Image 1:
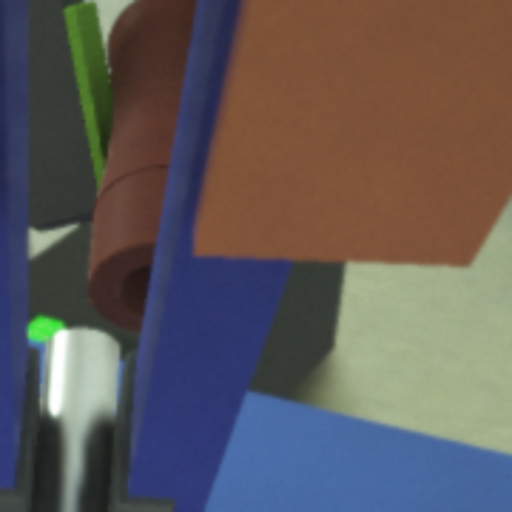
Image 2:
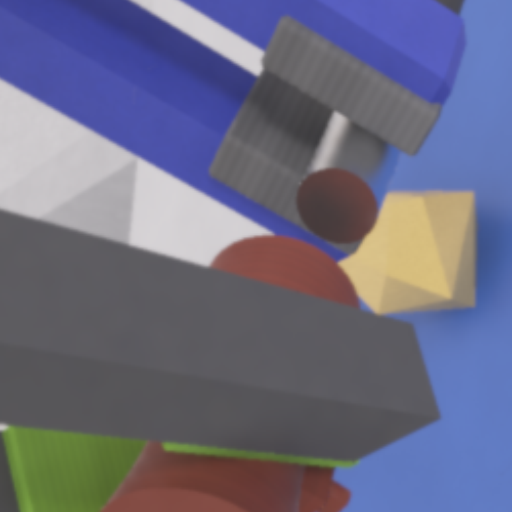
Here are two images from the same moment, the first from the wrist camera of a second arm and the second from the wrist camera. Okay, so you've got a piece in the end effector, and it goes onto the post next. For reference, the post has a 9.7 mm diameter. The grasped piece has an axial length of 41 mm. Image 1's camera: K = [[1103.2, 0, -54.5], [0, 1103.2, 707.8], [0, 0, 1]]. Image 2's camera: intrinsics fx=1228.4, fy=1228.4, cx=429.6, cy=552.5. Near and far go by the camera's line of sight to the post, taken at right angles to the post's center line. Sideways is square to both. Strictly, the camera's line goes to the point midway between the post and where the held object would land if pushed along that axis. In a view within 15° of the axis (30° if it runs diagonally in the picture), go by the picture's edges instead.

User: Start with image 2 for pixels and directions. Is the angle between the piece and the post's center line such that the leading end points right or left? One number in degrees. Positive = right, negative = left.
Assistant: -2
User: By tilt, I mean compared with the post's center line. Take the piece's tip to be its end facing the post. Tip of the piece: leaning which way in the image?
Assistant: Left
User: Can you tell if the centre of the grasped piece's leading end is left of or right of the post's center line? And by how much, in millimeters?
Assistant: Left, 1.5 mm
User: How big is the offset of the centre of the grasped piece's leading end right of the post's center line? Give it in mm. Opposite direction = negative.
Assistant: -1.5
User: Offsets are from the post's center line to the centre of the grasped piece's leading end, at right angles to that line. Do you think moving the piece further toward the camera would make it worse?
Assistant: No
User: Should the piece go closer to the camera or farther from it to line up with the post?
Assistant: Closer
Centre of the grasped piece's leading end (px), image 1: (158, 291)
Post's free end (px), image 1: (82, 350)
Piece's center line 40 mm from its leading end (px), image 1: (174, 53)
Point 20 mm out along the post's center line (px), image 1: (93, 219)
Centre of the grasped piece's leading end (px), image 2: (282, 303)
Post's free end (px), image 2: (337, 206)
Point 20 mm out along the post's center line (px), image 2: (297, 303)
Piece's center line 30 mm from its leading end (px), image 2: (220, 480)
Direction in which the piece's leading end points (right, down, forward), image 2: [0.12, -0.72, 0.68]
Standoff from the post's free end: 9.0 mm
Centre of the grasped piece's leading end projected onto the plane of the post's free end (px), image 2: (300, 261)
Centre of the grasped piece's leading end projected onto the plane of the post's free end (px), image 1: (154, 352)
